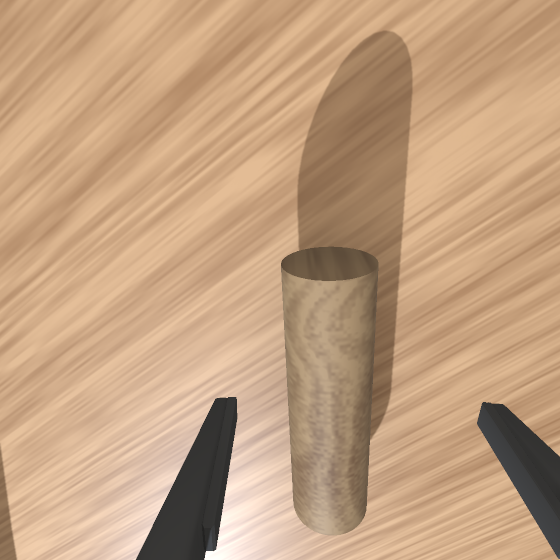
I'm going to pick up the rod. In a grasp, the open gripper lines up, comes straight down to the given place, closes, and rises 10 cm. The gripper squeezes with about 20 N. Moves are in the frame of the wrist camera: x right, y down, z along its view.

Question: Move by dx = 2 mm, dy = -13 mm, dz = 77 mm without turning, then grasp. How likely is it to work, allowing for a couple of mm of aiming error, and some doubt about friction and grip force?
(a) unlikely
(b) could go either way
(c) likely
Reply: b

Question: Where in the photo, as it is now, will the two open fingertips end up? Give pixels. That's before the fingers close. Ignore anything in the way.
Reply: [260, 322] and [395, 325]

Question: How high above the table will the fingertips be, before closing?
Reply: 25 mm

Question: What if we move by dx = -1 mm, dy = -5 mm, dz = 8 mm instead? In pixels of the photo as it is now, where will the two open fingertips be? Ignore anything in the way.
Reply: [236, 376] and [459, 381]

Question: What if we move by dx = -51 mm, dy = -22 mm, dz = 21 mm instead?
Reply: [74, 310] and [271, 314]

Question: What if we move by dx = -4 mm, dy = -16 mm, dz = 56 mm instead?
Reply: [243, 318] and [396, 321]
